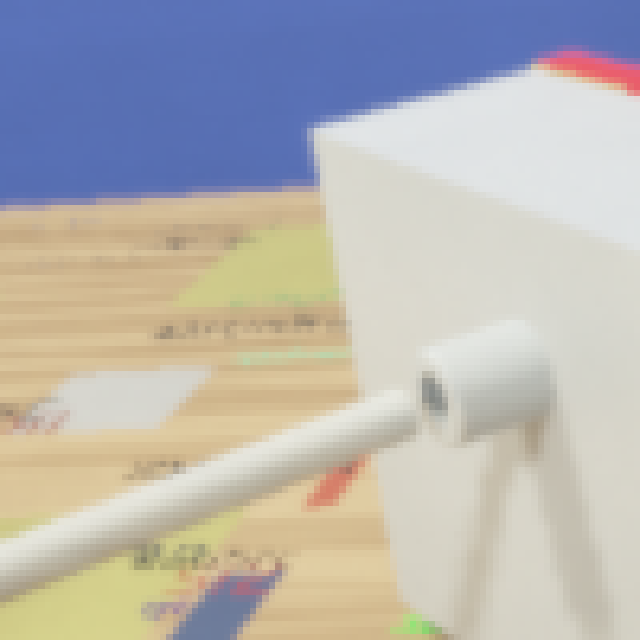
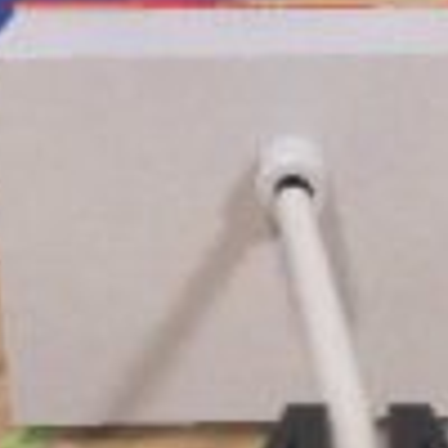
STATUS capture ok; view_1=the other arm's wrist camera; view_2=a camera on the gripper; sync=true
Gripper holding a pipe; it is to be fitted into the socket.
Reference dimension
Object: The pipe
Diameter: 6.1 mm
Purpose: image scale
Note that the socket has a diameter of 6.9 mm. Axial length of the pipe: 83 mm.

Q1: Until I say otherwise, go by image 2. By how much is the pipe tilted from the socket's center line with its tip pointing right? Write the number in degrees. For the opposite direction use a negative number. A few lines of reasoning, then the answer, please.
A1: Tip at [293, 204]
50 mm back along its center line: [328, 343]
If it were straight, that would be at [293, 342]
The difference has a component of 35.1 px right
At about 7.55 px/mm, that's 35.1 / 7.55 = 4.6 mm
Its rear end leans asin(4.6 / 50) = 5° that way, so its tip points left
Final answer: -5
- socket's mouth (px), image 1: [434, 399]
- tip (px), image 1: [404, 413]
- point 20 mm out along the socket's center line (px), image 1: [279, 452]
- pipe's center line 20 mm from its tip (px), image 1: [254, 472]
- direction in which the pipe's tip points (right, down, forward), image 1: [0.78, -0.34, 0.52]
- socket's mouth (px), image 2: [292, 193]
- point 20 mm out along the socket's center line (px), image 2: [293, 239]
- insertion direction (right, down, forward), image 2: [-0.05, -0.32, 0.95]
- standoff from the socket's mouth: 4.1 mm
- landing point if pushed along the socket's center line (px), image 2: [293, 195]
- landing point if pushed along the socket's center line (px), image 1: [435, 402]
